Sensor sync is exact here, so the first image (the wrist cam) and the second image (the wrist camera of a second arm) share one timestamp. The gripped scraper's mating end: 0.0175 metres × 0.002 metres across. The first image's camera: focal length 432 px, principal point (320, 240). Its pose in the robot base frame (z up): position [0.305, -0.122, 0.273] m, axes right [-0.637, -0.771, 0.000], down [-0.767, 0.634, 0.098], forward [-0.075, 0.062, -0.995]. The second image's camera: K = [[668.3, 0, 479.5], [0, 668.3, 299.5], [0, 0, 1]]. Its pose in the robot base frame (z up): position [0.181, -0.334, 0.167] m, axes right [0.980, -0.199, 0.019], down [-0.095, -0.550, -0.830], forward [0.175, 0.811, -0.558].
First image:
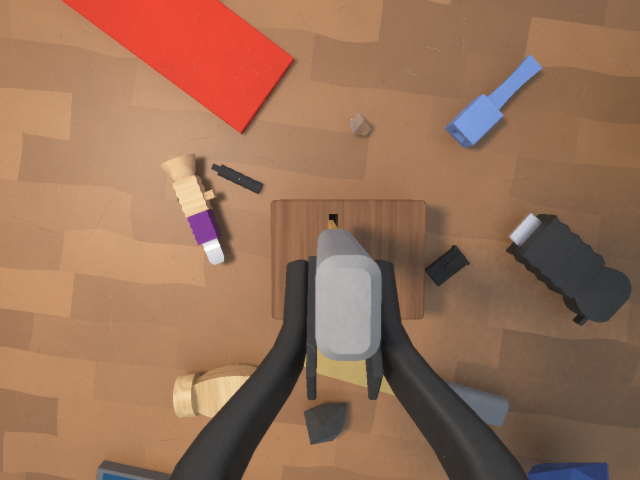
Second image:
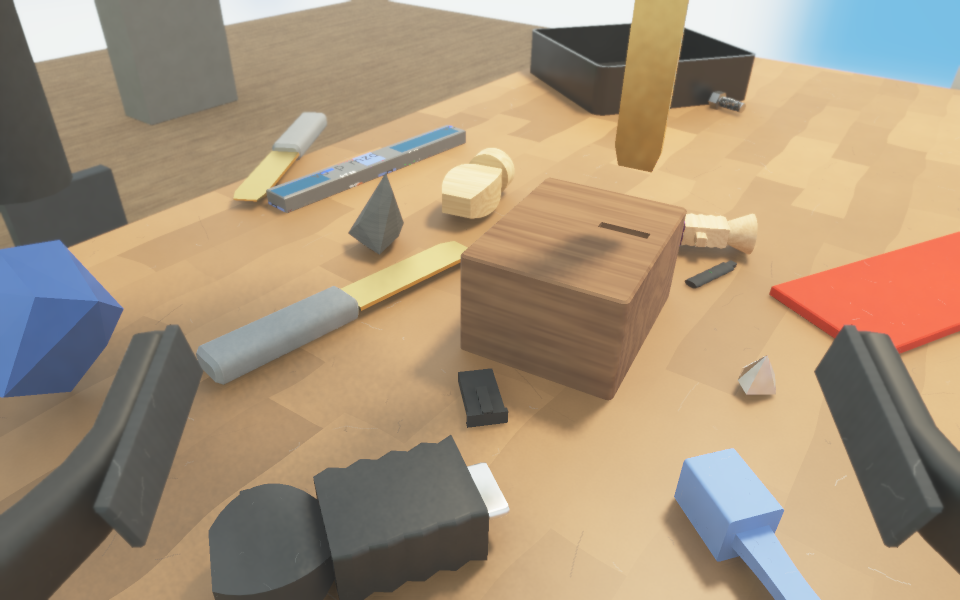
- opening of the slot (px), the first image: (333, 233)
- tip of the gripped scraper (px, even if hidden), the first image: (330, 237)
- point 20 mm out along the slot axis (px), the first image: (334, 236)
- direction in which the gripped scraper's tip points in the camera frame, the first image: [0.00, -0.10, 1.00]
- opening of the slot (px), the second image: (623, 230)
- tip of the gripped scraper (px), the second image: (635, 168)
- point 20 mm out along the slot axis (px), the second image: (631, 183)
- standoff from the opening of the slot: 0.0251 m
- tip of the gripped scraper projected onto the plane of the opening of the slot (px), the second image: (625, 227)
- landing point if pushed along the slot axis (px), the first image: (329, 233)
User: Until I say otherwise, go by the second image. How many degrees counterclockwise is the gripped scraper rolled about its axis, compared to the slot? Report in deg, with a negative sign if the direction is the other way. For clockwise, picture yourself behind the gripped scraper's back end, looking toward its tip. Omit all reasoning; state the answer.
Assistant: 0
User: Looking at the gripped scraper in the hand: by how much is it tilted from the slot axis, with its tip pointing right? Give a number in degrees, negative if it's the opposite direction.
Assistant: 0
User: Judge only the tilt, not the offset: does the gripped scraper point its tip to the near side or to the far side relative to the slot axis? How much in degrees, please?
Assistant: 0°
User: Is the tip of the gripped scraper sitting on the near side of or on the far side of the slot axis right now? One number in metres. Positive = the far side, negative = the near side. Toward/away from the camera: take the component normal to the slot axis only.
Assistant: 0.0023
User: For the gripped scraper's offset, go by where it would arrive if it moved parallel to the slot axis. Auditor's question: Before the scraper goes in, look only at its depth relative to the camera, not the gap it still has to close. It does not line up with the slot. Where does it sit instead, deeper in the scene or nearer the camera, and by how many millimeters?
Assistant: Deeper in the scene, 2.3 mm
